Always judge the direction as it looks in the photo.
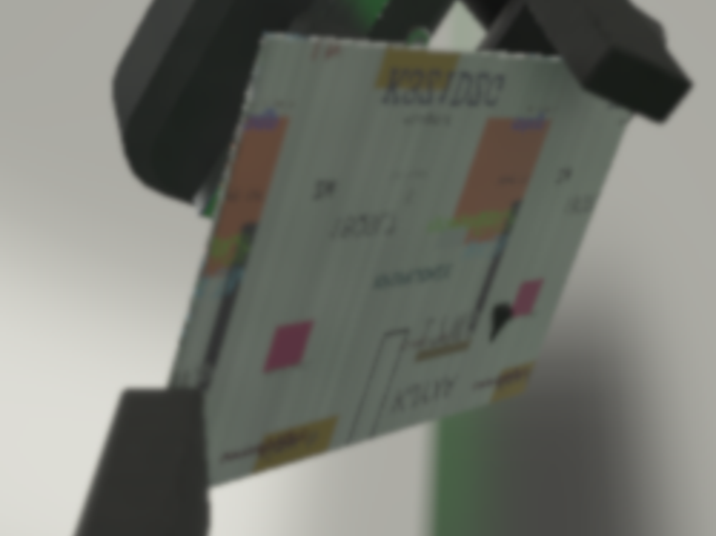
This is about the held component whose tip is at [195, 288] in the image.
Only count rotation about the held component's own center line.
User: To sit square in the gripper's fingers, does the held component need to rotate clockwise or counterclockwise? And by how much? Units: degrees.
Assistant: 18° clockwise

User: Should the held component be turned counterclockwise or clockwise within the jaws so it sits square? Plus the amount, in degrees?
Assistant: 18° clockwise
